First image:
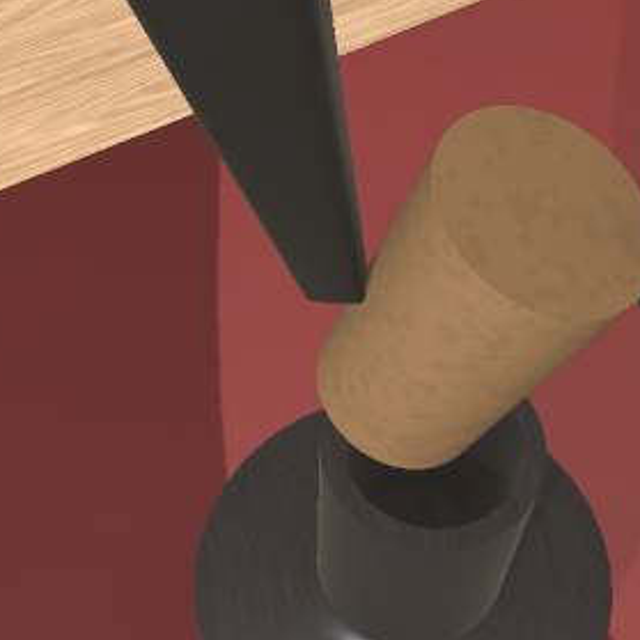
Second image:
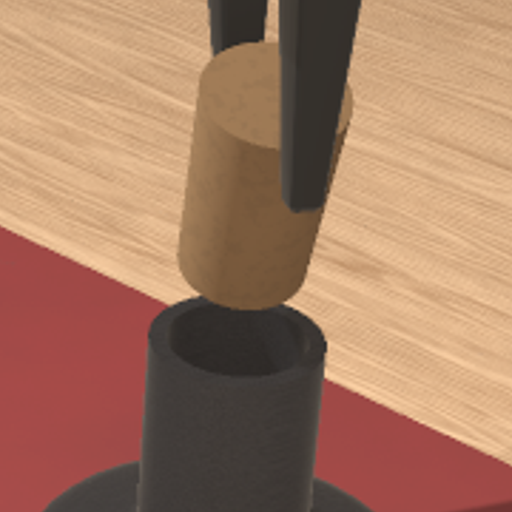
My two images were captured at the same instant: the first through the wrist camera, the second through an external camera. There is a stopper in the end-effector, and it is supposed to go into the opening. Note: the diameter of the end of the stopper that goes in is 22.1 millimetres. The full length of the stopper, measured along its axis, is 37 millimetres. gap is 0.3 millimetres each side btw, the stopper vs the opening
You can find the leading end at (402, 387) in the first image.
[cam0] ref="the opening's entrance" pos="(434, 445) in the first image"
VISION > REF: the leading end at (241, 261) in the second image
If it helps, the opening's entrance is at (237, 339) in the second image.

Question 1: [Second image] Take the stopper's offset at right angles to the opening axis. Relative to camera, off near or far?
Far
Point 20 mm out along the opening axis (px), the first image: (451, 362)
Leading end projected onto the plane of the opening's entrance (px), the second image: (236, 322)
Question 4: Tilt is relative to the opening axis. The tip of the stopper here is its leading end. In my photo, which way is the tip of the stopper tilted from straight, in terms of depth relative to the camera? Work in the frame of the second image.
Away from the camera
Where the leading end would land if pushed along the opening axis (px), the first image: (395, 433)
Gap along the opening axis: 11.4 mm
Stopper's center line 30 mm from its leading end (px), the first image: (515, 250)
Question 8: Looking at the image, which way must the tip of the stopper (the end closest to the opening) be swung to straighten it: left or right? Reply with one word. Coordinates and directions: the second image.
right
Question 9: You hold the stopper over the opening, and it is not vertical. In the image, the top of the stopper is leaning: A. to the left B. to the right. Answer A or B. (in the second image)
B
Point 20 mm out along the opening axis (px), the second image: (246, 230)
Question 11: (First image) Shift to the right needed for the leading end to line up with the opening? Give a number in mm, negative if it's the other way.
5.1
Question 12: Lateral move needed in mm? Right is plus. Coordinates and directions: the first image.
5.1 mm
